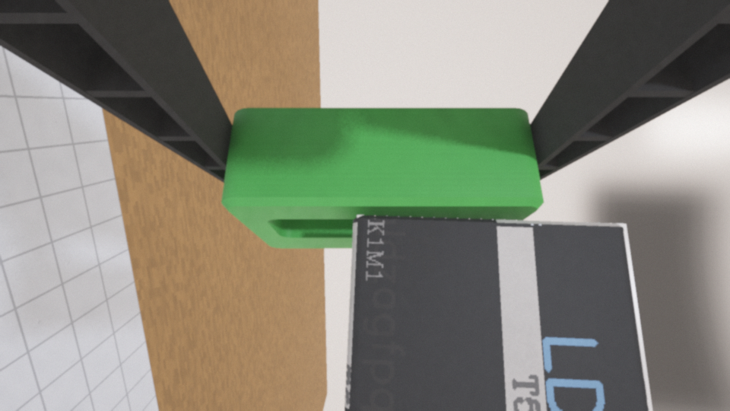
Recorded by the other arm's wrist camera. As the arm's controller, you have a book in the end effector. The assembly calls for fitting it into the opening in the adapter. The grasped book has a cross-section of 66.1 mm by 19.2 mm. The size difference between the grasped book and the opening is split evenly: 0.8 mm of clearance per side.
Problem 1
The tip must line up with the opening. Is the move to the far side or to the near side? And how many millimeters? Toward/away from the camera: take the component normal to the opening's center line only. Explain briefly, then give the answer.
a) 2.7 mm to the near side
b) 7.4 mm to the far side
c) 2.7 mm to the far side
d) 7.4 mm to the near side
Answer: Tip at (477, 225), opening at (385, 229)
Gap along the axis ≈ 2.3 mm
Pushed straight in, it lands at (476, 217)
Its miss has a component of 7.1 px to the near side
Scale that way ≈ 0.96 px/mm
Offset = 7.1 / 0.96 = 7.4 mm
So: b

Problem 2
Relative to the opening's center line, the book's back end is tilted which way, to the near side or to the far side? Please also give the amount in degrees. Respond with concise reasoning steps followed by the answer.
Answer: If it were straight, the book would be seen about 75° from end-on
It's seen about 80° from end-on
Its back end leans 80 - 75 = 5° to the far side, so its tip points to the near side
So: 5° to the far side

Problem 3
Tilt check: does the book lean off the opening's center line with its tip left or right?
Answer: right

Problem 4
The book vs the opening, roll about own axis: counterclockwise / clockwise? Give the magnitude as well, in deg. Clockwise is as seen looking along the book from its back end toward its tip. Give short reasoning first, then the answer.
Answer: Across its tip, its midline runs from (356, 221) to (601, 229)
Matched to the opening, that would run from (356, 221) to (599, 230)
So it's rolled about 1° counterclockwise
So: 1° counterclockwise

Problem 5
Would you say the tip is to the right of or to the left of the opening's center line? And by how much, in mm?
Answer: 25.9 mm right

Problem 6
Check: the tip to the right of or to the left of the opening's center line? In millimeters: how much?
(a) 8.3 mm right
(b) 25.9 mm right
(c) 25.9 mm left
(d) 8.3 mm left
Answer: b
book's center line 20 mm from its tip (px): (480, 302)
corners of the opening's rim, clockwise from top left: (264, 219), (510, 219), (485, 237), (281, 237)
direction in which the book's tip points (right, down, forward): [0.04, -0.97, 0.24]
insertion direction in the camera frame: [0.00, -0.94, 0.33]
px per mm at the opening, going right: 3.3
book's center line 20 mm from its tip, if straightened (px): (486, 302)
